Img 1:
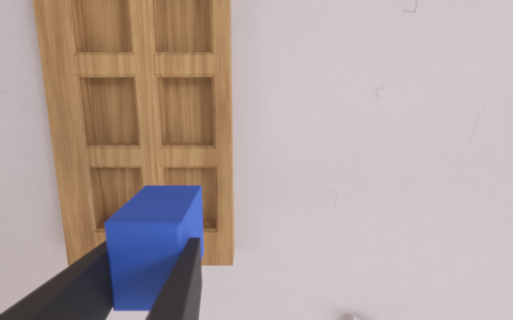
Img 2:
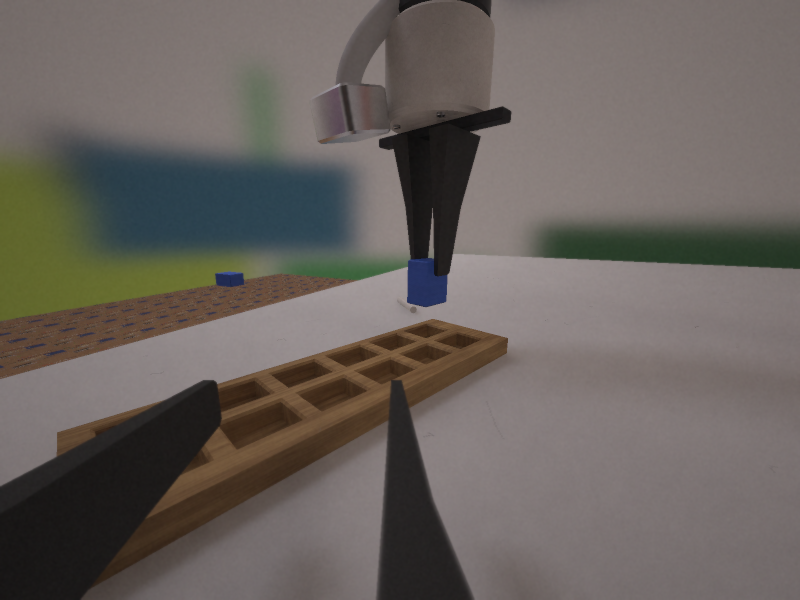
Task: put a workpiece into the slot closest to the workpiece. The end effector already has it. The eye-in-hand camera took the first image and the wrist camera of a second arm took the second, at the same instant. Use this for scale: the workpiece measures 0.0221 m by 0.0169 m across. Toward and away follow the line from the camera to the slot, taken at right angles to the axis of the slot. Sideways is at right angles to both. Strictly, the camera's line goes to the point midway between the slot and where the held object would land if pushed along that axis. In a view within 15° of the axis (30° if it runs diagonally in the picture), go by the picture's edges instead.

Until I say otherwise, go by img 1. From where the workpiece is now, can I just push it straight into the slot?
Yes. It's lined up and straight, so guide it straight in.
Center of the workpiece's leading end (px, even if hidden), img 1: (176, 218)
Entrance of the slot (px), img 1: (189, 199)
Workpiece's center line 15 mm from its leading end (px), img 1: (163, 240)
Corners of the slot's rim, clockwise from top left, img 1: (162, 168), (213, 168), (215, 229), (165, 229)
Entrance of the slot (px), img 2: (426, 330)
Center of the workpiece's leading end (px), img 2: (426, 302)
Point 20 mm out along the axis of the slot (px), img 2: (427, 302)
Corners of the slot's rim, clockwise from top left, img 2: (405, 331), (427, 324), (447, 329), (425, 337)
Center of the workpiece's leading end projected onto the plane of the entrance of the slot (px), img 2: (426, 330)
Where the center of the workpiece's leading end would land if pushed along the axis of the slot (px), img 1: (188, 197)
